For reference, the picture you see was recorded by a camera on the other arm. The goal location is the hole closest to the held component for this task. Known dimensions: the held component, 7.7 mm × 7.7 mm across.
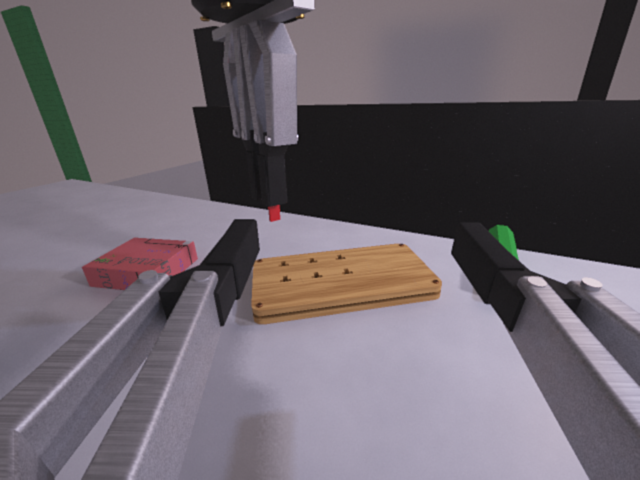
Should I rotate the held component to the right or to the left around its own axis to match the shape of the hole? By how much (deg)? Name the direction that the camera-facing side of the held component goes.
Unclear from this view: somewhere between 59.0° left and 15.0° left. I'd look again from closer, or from another side.

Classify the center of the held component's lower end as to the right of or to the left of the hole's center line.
left

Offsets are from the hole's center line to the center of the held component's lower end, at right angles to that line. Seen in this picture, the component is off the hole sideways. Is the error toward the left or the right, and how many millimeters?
Toward the left, 4.4 mm
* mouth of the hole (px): [285, 278]
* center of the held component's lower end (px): [273, 219]
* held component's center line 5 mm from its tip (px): [272, 212]
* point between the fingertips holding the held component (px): [269, 200]
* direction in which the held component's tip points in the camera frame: [0.01, 0.90, 0.43]
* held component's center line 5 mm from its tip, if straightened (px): [272, 212]
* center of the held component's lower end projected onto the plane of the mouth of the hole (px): [279, 279]
